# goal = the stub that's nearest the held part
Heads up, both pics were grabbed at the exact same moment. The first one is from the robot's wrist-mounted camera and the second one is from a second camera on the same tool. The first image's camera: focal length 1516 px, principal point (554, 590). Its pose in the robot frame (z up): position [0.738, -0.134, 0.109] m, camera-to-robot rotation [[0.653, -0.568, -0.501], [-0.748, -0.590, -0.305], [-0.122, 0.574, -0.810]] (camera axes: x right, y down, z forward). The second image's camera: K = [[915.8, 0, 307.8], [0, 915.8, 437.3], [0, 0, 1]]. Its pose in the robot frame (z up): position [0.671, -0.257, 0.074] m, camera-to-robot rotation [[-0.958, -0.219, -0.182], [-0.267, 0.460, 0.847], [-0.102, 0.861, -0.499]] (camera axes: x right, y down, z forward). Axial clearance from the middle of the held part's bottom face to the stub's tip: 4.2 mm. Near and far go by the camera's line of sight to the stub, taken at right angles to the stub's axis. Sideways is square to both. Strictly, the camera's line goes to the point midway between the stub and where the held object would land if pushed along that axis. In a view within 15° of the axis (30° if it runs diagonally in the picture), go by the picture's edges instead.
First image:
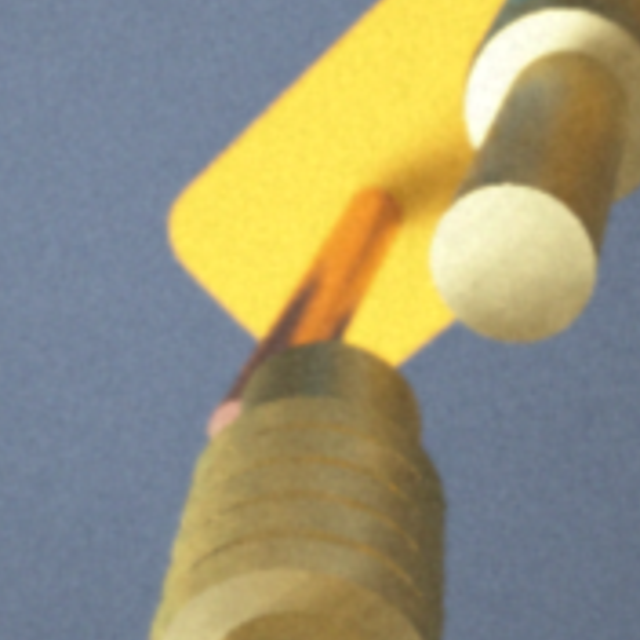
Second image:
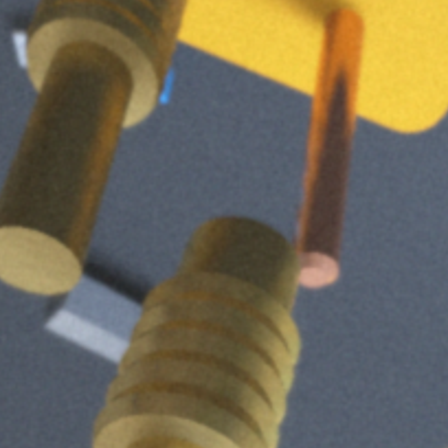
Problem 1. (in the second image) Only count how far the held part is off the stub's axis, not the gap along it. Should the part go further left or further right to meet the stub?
right

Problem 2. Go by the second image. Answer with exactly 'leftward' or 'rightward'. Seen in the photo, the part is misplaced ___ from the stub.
leftward

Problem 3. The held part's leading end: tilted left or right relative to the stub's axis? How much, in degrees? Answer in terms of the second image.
Right, 5°

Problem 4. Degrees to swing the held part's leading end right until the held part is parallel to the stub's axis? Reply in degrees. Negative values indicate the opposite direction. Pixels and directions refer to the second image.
-5

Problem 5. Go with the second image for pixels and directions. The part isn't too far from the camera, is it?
No, it isn't.

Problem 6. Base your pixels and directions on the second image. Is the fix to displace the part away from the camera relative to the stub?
Yes

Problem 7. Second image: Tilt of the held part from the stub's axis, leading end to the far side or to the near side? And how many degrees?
Far side, 9°

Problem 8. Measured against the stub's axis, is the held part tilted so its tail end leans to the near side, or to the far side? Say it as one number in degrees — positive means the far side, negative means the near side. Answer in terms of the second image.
-9
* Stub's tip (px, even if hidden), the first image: (243, 444)
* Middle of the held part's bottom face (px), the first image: (331, 420)
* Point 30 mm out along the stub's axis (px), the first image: (140, 622)
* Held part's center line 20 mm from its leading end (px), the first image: (315, 539)
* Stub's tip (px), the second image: (312, 277)
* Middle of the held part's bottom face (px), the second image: (243, 262)
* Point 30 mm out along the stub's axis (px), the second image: (290, 445)
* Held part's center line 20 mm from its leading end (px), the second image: (211, 360)
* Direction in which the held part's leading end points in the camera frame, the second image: [0.16, -0.76, 0.63]
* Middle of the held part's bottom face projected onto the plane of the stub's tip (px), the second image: (247, 240)
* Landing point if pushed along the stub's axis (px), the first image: (342, 399)

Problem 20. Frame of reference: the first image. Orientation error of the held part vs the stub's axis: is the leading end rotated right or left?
Left

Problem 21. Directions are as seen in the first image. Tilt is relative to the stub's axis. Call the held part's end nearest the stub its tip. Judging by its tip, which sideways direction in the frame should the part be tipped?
Right
